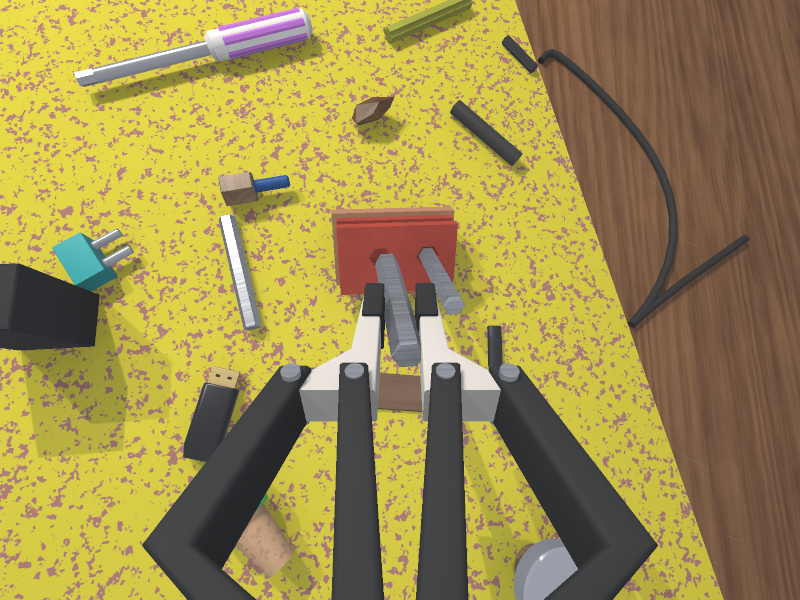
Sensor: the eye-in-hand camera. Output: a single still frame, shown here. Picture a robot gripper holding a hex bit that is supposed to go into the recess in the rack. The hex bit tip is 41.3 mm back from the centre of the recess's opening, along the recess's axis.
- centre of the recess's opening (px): [380, 258]
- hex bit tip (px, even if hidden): [386, 262]
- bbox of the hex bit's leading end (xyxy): [377, 254, 395, 270]
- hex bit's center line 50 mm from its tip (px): [400, 322]
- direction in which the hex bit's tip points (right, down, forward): [-0.12, -0.46, 0.88]
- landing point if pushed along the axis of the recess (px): [377, 231]
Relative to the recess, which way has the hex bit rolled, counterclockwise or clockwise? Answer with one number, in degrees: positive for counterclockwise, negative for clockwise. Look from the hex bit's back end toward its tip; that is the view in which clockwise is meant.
1
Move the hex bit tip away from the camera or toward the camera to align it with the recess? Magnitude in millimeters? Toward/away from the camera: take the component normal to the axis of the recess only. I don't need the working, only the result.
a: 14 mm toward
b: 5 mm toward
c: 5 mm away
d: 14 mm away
d
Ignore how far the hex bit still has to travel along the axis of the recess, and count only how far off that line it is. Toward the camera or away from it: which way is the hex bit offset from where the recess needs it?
Toward
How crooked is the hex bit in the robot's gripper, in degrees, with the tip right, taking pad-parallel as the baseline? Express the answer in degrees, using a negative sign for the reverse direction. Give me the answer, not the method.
-7
